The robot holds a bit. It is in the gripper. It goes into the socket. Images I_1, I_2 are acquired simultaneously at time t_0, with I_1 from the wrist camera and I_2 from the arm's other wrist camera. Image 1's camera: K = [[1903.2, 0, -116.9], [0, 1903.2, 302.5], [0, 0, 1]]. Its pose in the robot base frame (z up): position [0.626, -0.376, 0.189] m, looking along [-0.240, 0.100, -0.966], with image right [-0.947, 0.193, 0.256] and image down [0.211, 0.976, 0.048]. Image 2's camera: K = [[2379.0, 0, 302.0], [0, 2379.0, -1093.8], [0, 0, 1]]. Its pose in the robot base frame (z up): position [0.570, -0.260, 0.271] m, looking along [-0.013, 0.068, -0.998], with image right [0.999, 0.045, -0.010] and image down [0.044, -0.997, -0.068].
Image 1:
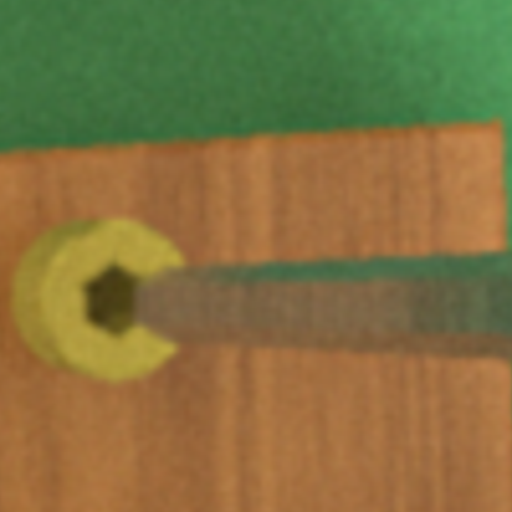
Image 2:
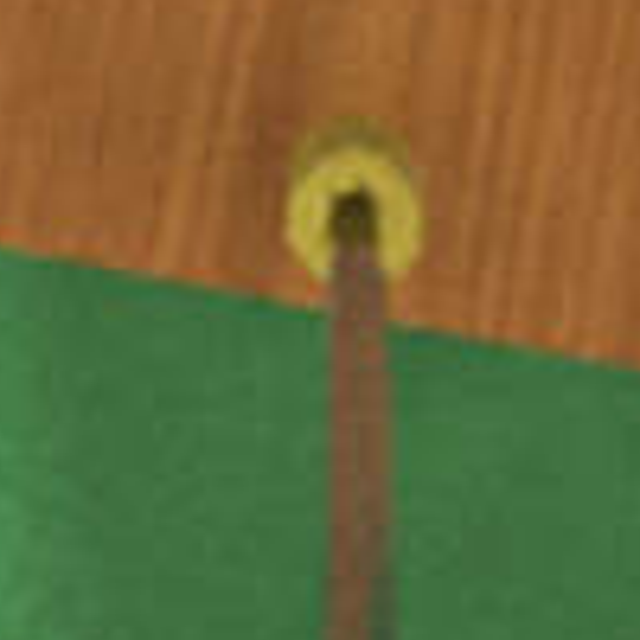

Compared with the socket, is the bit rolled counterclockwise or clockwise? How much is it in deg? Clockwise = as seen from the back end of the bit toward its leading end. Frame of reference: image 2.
Clockwise, 4.6°

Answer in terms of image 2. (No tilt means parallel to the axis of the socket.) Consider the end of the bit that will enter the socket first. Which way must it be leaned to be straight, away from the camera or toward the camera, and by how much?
Away from the camera, 2.7°

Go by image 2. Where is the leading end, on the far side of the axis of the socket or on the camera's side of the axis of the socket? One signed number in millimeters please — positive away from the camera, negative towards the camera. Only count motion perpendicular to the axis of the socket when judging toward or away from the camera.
0.1
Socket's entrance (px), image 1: x=119, y=301
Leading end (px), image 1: x=164, y=304
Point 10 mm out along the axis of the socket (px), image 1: x=175, y=308
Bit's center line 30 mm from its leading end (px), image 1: x=385, y=305
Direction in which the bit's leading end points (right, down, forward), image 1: [-0.25, 0.00, 0.97]
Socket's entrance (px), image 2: x=354, y=223
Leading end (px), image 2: x=354, y=272
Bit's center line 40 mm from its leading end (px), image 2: x=356, y=607
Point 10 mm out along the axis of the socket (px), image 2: x=355, y=282
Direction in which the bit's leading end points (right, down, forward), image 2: [0.02, 0.02, 1.00]
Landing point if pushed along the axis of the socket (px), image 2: x=353, y=224
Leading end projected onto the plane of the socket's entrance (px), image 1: x=120, y=299
